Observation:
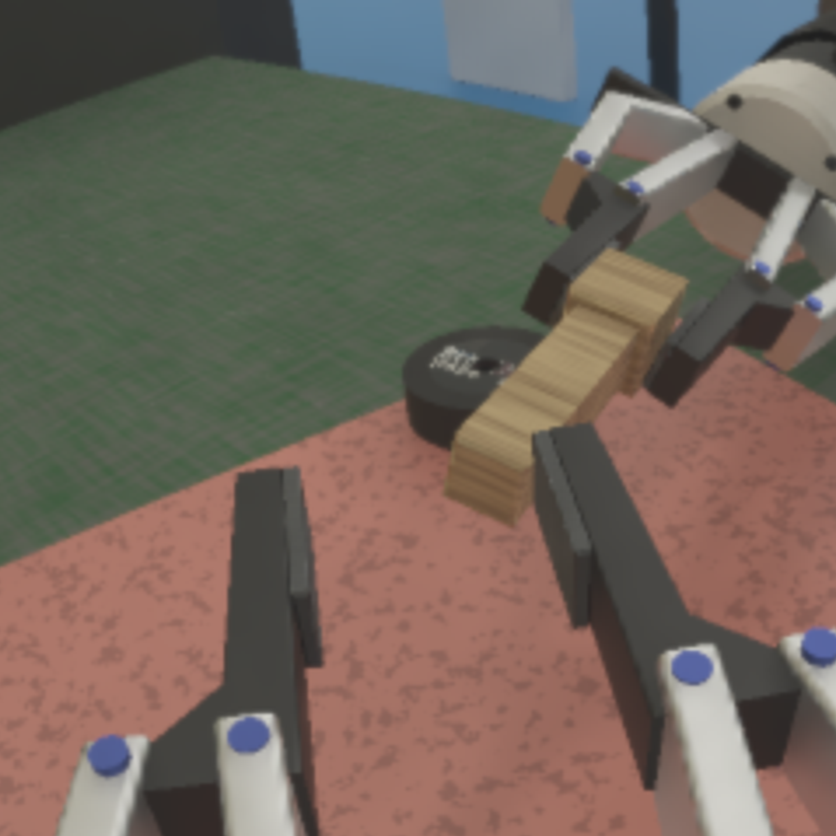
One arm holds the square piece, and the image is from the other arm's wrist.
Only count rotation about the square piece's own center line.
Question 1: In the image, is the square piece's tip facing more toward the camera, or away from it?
Toward
